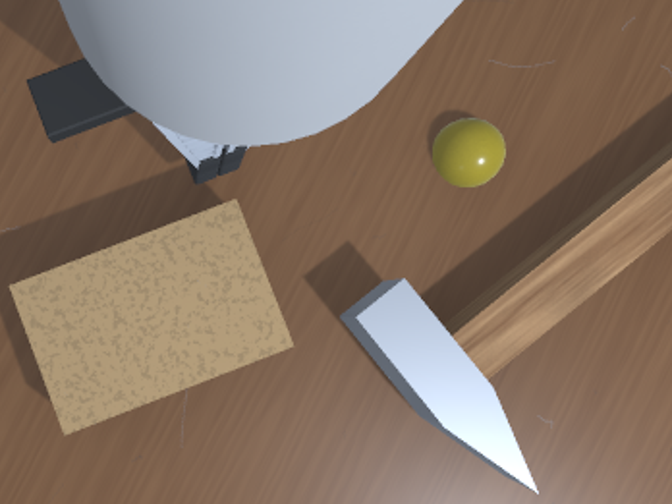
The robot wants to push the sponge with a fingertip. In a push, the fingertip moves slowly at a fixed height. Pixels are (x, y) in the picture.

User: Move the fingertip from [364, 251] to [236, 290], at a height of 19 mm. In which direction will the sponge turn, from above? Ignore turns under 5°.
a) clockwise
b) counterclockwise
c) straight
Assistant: c
